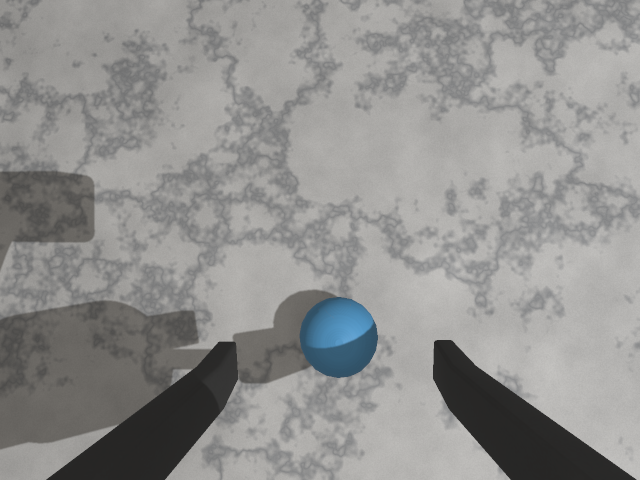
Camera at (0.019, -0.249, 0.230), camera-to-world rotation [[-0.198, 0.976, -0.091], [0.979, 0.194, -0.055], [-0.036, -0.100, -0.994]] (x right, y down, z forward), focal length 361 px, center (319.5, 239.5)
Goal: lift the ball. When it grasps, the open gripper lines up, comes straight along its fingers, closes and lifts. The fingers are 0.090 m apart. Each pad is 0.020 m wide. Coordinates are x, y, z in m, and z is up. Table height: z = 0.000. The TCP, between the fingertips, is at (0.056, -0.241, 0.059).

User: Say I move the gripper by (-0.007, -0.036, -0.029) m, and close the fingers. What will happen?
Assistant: A finger hits the ball on the way in.

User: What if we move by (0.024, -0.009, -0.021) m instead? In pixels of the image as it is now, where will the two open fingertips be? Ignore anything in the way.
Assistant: (220, 394) and (395, 394)
